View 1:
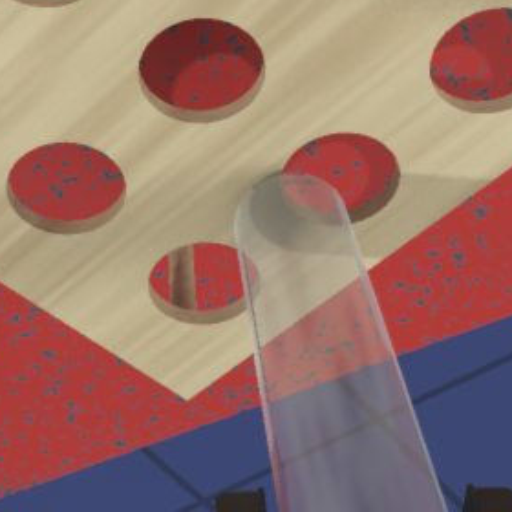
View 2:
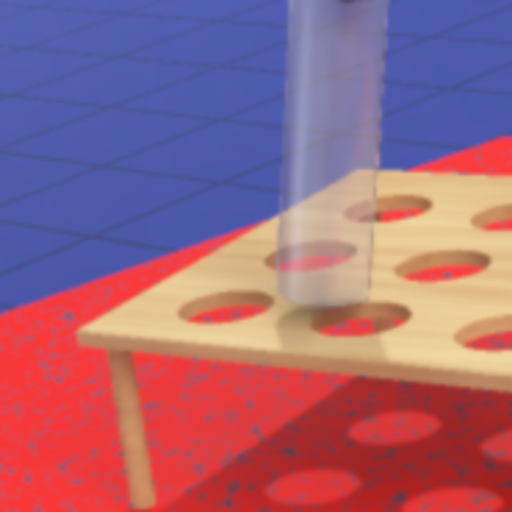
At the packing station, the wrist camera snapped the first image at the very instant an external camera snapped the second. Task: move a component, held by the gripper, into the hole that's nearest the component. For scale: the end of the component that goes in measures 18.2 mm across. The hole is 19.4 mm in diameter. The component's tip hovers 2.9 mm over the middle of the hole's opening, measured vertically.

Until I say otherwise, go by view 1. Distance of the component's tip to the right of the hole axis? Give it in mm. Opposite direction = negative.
-9.2

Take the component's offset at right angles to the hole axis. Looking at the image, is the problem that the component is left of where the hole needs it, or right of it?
It's left of it.

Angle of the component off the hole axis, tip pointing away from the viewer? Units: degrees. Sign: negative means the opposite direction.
10

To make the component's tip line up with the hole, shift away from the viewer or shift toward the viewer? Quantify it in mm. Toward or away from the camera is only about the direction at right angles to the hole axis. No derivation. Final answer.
Toward, 3.5 mm

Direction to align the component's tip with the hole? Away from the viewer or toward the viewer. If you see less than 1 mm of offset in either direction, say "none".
Toward

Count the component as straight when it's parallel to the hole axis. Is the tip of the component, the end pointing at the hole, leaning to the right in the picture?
No
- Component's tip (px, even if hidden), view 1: (289, 219)
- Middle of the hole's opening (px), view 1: (340, 180)
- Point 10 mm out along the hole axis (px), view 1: (350, 222)
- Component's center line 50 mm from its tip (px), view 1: (345, 445)
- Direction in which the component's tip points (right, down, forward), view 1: [-0.02, -0.35, 0.94]
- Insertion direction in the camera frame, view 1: [-0.01, -0.51, 0.86]
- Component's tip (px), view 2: (322, 297)
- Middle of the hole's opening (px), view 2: (361, 319)
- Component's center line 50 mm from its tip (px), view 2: (336, 38)
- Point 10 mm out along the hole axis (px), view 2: (354, 269)
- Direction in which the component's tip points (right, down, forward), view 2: [-0.03, 0.95, 0.32]
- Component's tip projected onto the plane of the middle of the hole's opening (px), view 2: (324, 311)
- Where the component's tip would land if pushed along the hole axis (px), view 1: (287, 206)
